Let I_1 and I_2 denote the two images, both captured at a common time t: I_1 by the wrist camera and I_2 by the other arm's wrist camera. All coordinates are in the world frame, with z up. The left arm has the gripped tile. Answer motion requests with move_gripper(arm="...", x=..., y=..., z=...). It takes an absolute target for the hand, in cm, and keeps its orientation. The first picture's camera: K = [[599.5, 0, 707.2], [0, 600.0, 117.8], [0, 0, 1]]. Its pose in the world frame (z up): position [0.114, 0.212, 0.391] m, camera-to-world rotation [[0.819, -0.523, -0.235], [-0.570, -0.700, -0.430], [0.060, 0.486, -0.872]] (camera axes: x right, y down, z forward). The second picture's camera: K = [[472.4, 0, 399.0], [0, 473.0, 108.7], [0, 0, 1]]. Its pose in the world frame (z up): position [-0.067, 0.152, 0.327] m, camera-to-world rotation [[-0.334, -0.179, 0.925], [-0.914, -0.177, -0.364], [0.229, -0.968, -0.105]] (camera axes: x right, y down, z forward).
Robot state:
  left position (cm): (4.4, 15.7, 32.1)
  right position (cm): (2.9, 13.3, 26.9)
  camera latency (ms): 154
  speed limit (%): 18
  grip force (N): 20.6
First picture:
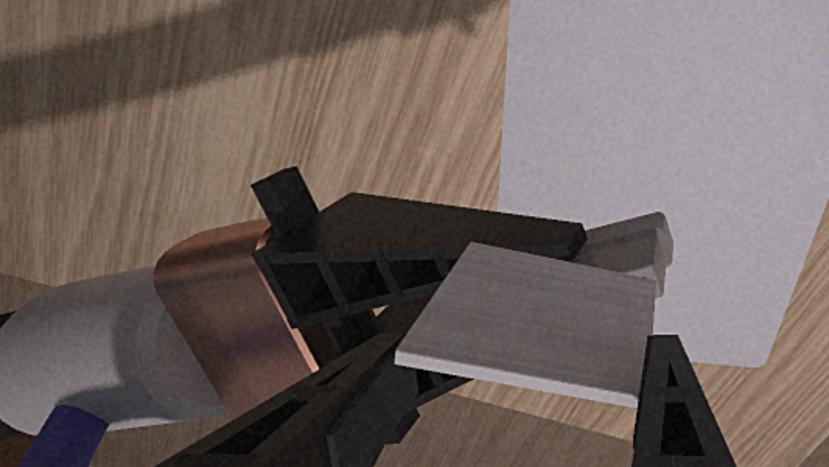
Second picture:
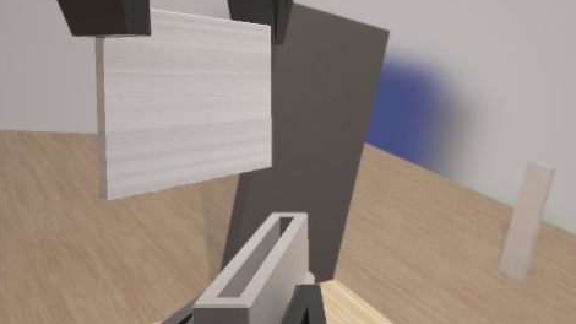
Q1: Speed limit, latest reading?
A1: 18%
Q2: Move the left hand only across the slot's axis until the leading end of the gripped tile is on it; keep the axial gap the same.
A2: move_gripper(arm="left", x=3.1, y=14.5, z=32.5)
